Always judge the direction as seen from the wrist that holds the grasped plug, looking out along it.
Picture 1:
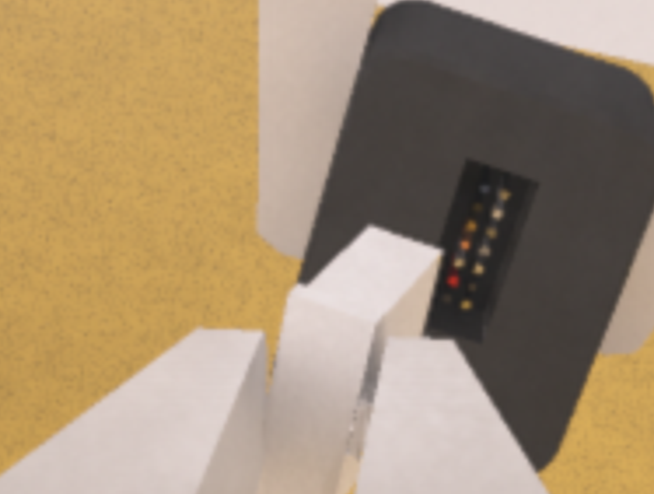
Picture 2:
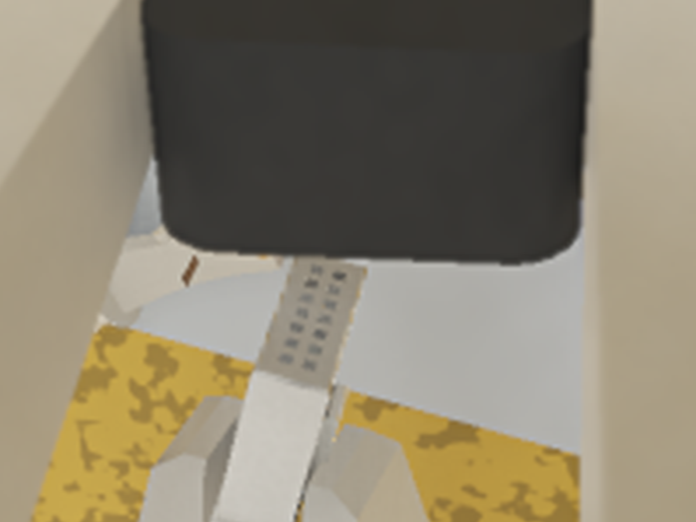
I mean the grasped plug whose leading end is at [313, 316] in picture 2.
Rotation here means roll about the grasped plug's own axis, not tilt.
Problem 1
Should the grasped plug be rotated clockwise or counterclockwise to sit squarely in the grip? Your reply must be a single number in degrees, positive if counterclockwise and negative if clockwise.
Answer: 12

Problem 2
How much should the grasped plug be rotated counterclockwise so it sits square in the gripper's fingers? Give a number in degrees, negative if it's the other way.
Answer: 12
